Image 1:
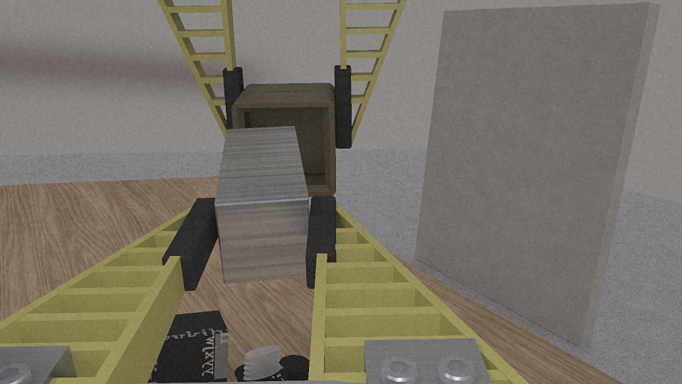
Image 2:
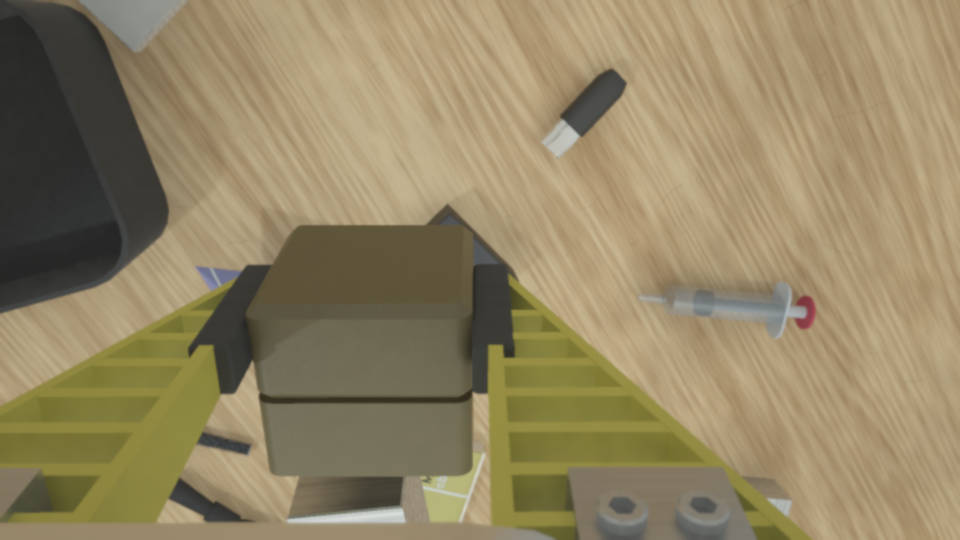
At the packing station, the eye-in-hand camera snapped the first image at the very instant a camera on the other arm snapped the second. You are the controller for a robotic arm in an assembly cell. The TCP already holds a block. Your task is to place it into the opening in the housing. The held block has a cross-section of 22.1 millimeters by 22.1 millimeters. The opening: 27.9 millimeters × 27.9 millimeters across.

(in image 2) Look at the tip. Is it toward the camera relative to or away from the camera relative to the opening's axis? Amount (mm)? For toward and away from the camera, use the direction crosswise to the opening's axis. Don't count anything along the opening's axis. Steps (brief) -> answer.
Image 2: tip at (352, 471), opening at (381, 415)
Image 1: tip at (263, 158), opening at (285, 151)
Let g be the gap along the axis, d the offset away from image 2's camera, and s the offset to the right in image 2
s ≈ -6.5 mm
In image 2 it looks 10.4 mm out along the axis: 0.81 g - 0.59 d - 0.02 s = 10.4
In image 1 it looks 4.3 mm out along the axis: 0.33 g + 0.94 d - 0.11 s = 4.3
Solving: g = 12.3 mm, d = -0.5 mm
So: toward, 0.5 mm
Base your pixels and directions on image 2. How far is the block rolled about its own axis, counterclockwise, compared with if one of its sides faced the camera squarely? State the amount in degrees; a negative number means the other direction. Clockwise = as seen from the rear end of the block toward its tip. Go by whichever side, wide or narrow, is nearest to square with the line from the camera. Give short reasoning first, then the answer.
Across its tip, its midline runs from (298, 476) to (406, 465)
Square to the camera, that would run from (297, 488) to (405, 454)
So it's rolled about 18° counterclockwise
So: 18
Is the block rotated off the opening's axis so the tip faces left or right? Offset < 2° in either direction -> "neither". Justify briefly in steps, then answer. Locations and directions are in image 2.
Tip at (352, 471)
10 mm back along its center line: (361, 508)
If it were straight, that would be at (355, 509)
The difference has a component of 6.4 px right
At about 4.95 px/mm, that's 6.4 / 4.95 = 1.3 mm
Its rear end leans asin(1.3 / 10) = 7° that way, so its tip points left
So: left
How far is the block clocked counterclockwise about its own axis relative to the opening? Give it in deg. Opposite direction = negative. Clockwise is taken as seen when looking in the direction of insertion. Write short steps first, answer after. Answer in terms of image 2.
Across its tip, its midline runs from (298, 476) to (406, 465)
Matched to the opening, that would run from (298, 476) to (406, 465)
So it's rolled about 0°
So: 0
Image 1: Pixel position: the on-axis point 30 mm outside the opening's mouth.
(277, 182)
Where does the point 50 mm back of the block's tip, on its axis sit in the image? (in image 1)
(264, 229)
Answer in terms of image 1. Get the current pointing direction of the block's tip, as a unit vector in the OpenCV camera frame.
[-0.14, -0.41, 0.90]
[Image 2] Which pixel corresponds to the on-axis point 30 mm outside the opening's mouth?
(389, 531)
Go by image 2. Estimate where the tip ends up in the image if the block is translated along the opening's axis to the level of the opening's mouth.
(347, 420)
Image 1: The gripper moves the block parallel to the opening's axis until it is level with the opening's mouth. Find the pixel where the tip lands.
(267, 147)
